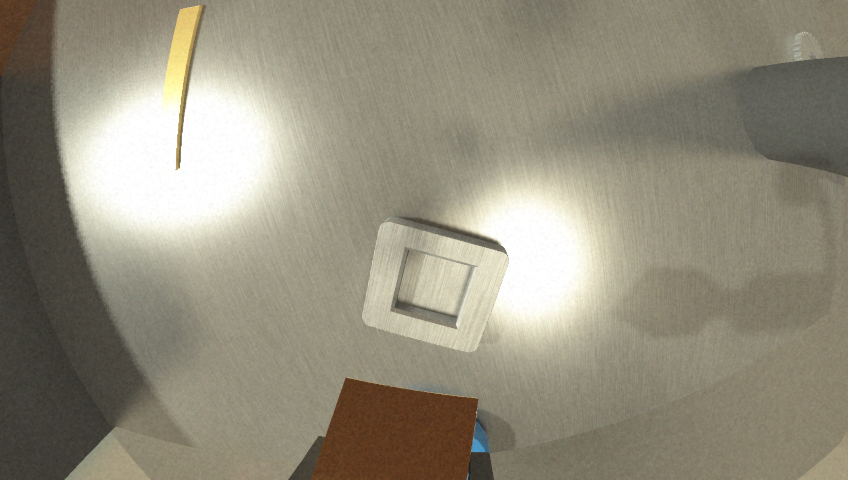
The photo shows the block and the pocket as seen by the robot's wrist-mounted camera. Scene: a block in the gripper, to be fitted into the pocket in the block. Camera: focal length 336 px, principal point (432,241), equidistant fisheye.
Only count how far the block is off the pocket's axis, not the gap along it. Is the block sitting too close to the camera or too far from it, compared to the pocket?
Too close
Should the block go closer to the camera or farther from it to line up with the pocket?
Farther
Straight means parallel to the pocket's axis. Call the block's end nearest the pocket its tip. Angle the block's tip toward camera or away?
away
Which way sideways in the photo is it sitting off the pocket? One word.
right
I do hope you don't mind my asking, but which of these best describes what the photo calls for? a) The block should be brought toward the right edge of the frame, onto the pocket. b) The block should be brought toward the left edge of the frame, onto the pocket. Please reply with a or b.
b
